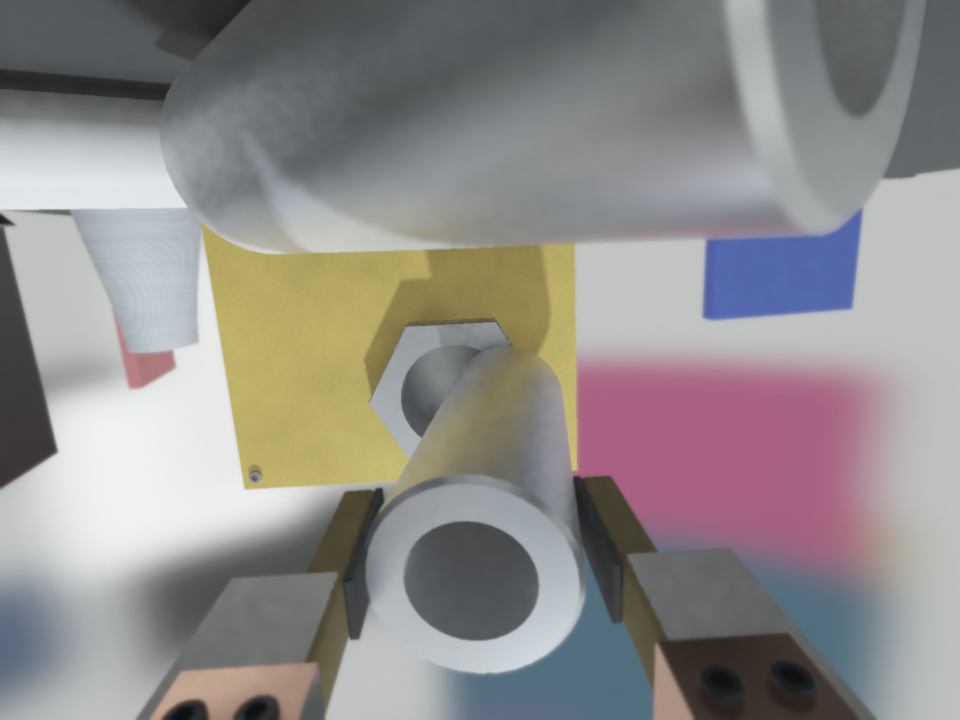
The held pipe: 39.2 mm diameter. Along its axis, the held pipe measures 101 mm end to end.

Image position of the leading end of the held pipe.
(507, 400)

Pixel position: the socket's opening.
(455, 398)

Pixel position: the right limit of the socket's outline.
(509, 392)

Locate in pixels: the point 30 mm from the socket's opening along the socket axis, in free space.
(453, 426)

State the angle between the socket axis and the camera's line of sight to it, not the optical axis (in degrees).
17.0°

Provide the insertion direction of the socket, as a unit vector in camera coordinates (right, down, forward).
[-0.03, -0.22, 0.97]

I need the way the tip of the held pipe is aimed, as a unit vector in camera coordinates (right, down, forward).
[0.11, -0.24, 0.97]

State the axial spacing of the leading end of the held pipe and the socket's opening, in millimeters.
4.0 mm

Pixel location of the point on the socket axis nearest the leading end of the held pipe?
(455, 401)

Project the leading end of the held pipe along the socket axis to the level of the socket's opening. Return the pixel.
(506, 396)

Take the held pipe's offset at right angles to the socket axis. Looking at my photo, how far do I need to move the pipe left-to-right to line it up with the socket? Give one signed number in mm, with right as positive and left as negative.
-18.5 mm

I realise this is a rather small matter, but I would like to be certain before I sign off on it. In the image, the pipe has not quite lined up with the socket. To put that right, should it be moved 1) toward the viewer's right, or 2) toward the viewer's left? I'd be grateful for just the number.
2

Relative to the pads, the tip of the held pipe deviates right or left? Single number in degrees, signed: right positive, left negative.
+8.1

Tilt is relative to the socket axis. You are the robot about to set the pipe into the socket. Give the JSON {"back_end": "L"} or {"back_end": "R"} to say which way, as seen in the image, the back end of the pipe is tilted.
{"back_end": "L"}
